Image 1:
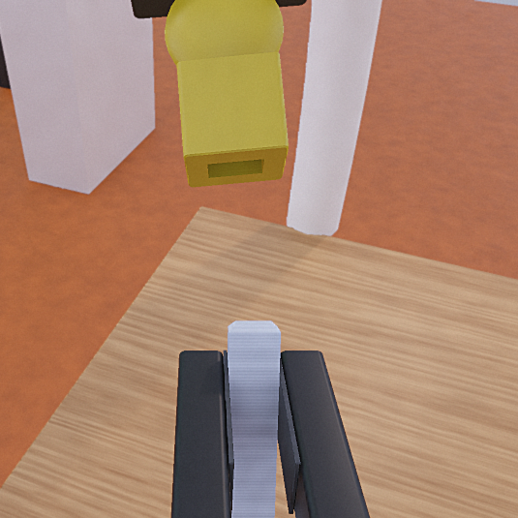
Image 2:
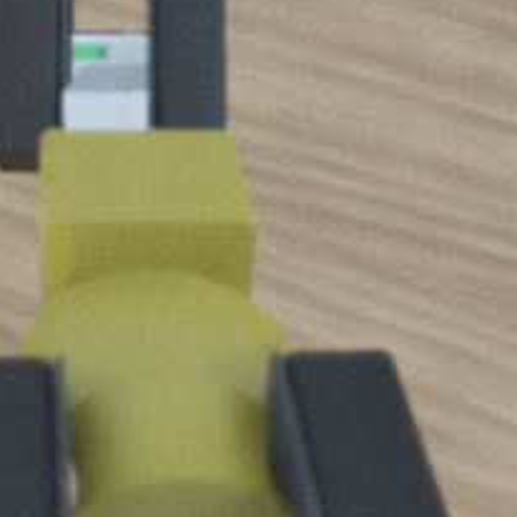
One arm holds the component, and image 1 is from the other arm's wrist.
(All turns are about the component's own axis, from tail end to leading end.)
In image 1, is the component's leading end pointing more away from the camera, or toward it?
toward
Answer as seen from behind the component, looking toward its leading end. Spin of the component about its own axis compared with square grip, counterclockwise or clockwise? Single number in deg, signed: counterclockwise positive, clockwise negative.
-2
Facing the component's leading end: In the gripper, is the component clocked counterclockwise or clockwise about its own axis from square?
counterclockwise
